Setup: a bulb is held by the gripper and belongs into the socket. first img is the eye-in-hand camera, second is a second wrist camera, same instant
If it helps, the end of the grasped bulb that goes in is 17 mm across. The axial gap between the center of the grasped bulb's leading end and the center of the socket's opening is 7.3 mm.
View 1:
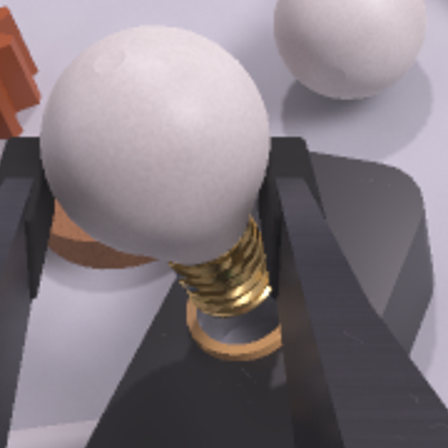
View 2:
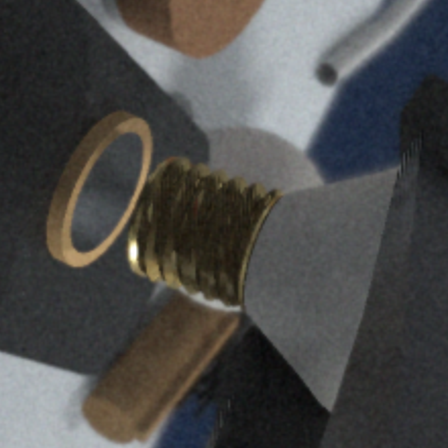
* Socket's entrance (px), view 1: (242, 305)
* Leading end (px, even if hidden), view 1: (233, 281)
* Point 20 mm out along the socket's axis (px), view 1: (218, 238)
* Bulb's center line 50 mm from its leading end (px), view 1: (125, 89)
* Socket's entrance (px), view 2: (108, 193)
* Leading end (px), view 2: (155, 215)
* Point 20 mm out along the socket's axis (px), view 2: (240, 255)
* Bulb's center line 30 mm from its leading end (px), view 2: (366, 286)
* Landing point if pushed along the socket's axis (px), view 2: (108, 192)
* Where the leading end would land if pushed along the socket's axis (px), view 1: (242, 304)

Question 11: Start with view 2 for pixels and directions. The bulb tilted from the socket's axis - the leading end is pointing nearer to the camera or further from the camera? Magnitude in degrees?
Further, 2°

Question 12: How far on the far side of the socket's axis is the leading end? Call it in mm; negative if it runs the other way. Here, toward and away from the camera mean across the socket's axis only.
0.1

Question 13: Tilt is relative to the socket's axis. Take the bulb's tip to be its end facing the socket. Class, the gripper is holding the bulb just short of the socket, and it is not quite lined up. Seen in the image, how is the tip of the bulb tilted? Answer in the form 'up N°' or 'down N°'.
down 6°

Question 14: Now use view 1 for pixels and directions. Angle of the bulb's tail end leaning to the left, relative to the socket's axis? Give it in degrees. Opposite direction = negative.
6

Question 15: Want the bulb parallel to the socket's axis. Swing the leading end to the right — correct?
No
